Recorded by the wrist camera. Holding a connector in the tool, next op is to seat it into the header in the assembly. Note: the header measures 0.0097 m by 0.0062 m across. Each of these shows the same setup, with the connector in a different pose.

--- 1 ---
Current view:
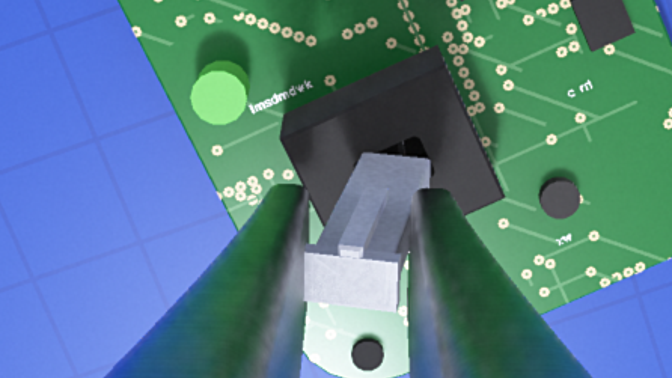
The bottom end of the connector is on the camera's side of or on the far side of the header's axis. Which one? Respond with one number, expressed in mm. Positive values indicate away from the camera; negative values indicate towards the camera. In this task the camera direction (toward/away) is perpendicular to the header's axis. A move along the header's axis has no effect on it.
0

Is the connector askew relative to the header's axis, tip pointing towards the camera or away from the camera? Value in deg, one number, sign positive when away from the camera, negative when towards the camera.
-4

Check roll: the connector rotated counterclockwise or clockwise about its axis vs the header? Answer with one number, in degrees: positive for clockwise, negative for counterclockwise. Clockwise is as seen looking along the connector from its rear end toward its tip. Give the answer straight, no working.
26

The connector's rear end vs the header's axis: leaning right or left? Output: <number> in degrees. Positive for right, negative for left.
-14
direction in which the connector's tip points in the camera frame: [0.18, -0.33, 0.93]
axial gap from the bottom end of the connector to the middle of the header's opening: 2 mm

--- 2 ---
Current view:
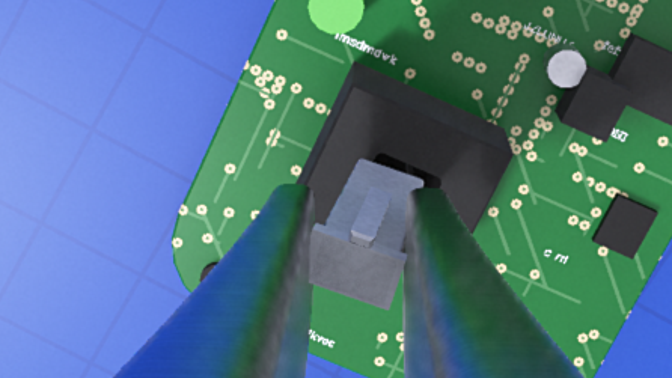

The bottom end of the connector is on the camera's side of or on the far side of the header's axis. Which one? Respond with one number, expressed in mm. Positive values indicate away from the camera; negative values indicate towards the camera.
-1

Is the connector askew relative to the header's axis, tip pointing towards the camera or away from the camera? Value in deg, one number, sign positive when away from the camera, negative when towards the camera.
2

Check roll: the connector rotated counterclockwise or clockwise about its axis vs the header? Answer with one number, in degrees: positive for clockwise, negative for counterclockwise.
-8

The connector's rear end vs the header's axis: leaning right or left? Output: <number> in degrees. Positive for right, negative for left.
-8
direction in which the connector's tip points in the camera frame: [0.12, -0.22, 0.97]
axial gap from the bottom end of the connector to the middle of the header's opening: 4 mm

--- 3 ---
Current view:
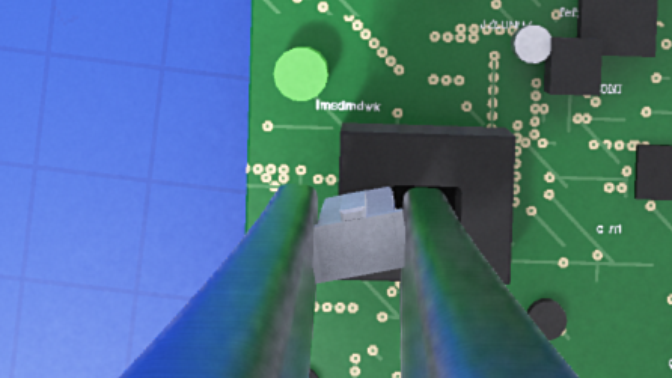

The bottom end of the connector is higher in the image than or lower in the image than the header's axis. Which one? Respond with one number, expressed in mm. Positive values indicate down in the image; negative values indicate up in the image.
0

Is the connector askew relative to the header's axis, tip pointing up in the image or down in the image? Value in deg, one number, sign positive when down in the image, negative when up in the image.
2

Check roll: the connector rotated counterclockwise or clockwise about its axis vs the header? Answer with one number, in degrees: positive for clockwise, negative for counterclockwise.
-12

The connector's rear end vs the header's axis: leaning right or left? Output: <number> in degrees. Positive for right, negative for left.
0
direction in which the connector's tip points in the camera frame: [-0.02, -0.01, 1.00]

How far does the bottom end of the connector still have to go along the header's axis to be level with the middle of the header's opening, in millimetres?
Can't tell exactly when looking along the axis: probably 0 to 7 mm. A side view would settle it.
